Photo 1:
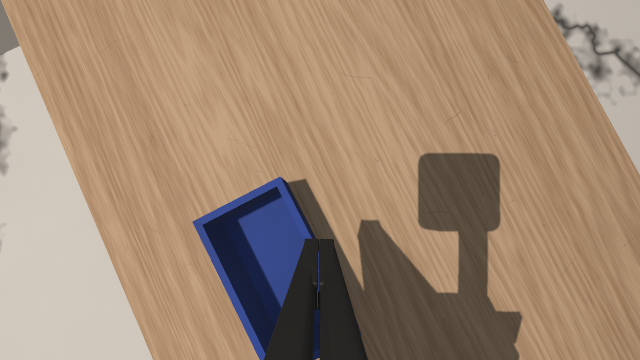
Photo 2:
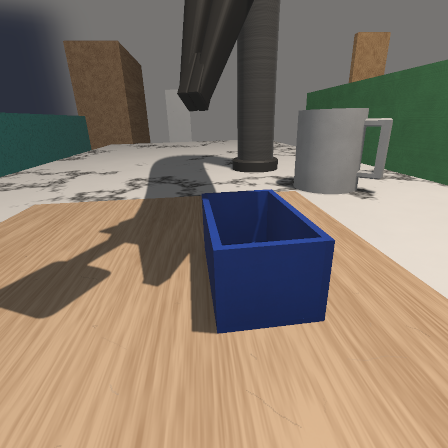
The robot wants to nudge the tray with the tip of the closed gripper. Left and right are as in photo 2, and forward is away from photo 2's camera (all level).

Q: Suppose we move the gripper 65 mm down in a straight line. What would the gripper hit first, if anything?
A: The tray
